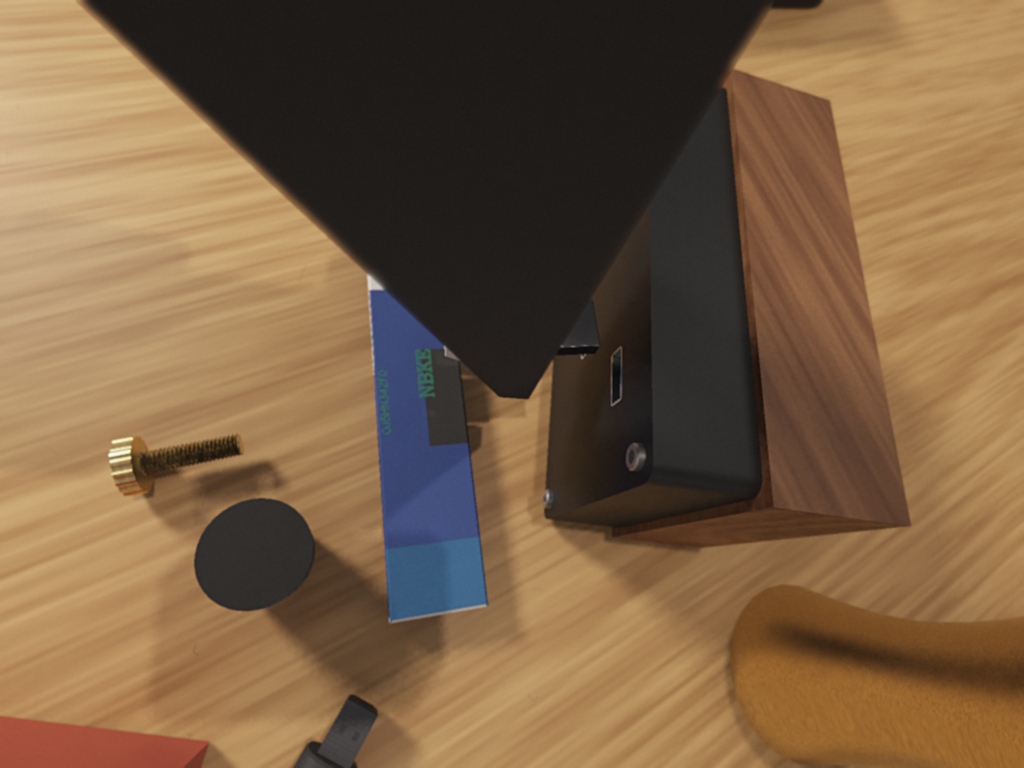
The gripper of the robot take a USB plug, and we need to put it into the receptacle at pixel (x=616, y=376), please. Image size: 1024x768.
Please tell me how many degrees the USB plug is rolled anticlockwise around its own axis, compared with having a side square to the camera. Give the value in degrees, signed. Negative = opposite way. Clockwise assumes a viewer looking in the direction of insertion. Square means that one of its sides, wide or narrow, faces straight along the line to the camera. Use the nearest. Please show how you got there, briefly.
Across its leading end, its midline runs from (590, 303) to (598, 350)
Square to the camera, that would run from (593, 300) to (594, 352)
So it's rolled about 26° anticlockwise
Answer: 26
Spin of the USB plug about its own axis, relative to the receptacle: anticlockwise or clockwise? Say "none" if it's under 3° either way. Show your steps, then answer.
Across its leading end, its midline runs from (590, 303) to (598, 350)
Matched to the receptacle, that would run from (590, 303) to (598, 350)
So it's rolled about 0°
Answer: none
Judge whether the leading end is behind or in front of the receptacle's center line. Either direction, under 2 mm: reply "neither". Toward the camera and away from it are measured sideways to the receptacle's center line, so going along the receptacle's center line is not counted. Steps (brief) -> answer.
Leading end at (594, 326), receptacle at (616, 376)
Gap along the axis ≈ 6.0 mm
Pushed straight in, it lands at (618, 331)
Its miss has a component of 7.6 px away from the viewer
Scale that way ≈ 1.65 px/mm
Offset = 7.6 / 1.65 = 4.6 mm
Answer: Behind
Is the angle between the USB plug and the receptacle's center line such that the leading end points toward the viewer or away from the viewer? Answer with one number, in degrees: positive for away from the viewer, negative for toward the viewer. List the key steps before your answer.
If it were straight, the USB plug would be seen about 71° from end-on
It's seen about 72° from end-on
Its tail end leans 72 - 71 = 1° away from the viewer, so its leading end points toward the viewer
Answer: -1
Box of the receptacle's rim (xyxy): [611, 347, 621, 404]
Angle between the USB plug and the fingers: 82°
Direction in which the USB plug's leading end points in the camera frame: [0.99, -0.05, 0.15]
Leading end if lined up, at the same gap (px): (591, 371)
